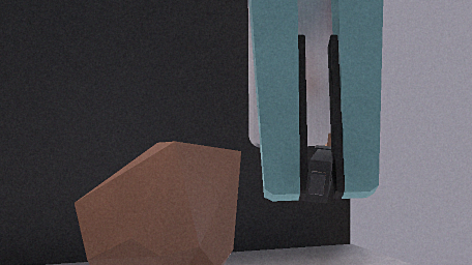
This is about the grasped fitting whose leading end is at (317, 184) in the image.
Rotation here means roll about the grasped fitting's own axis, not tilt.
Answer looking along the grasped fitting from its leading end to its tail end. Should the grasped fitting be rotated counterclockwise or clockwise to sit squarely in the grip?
Counterclockwise
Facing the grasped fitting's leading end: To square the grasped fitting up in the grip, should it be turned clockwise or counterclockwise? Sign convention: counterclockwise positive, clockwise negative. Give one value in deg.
7
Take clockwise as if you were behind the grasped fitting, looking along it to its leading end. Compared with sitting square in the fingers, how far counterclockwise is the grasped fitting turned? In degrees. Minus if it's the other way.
7
